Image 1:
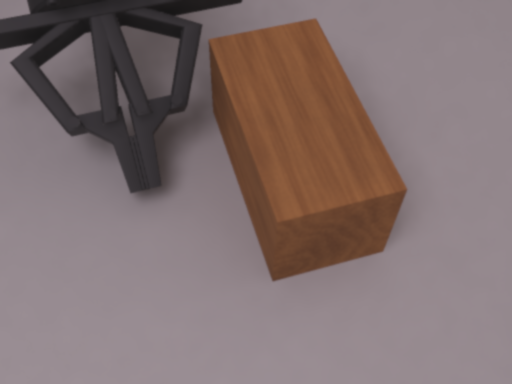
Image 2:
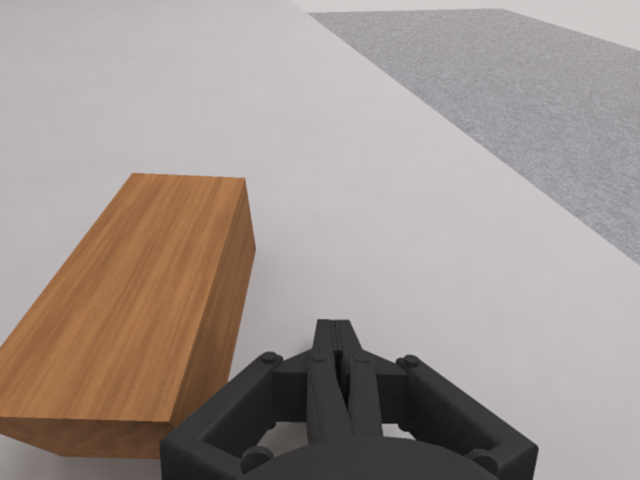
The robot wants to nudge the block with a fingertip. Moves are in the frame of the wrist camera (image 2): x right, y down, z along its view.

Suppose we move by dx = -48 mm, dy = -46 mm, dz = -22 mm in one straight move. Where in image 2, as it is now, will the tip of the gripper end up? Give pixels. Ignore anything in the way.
[195, 222]

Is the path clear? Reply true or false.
false
